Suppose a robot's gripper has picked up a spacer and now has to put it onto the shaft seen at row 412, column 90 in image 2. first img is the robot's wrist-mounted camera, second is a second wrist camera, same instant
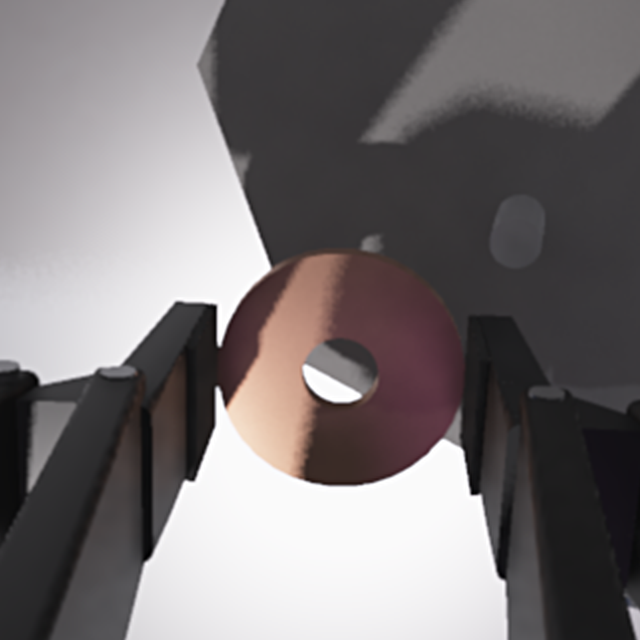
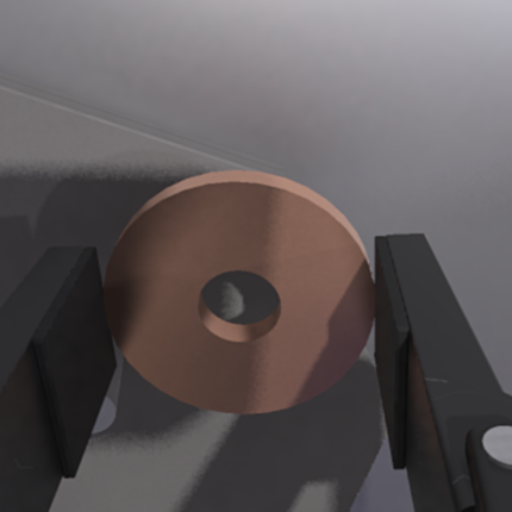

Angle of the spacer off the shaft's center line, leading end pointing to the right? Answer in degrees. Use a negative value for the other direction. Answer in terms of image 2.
8.4

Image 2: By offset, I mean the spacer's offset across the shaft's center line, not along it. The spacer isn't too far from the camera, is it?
No, it isn't.

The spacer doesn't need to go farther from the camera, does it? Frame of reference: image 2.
Yes, it does.

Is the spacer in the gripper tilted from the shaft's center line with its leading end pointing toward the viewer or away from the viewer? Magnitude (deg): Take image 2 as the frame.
5.0 deg toward

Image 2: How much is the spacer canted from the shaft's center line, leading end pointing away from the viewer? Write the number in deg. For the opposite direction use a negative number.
-5.0

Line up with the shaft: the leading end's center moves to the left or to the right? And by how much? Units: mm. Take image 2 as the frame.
24.1 mm left
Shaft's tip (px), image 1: [515, 243]
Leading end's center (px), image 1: [341, 365]
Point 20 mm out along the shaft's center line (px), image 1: [508, 279]
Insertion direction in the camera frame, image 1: [0.19, -0.34, 0.92]
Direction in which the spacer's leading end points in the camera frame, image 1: [0.03, -0.29, 0.96]
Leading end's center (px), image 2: [241, 291]
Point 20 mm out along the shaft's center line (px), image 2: [73, 498]
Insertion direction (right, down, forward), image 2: [-0.14, -0.33, 0.93]
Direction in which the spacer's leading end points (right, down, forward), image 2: [0.01, -0.40, 0.92]
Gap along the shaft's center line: 5.2 mm
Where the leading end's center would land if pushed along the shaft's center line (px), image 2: [239, 276]
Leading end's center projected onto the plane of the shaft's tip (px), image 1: [347, 355]

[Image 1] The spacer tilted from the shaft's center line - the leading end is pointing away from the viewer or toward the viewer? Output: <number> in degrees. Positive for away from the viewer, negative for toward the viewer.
6.1

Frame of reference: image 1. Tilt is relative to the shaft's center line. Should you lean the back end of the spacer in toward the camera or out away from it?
away

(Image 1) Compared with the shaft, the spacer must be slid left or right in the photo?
Right
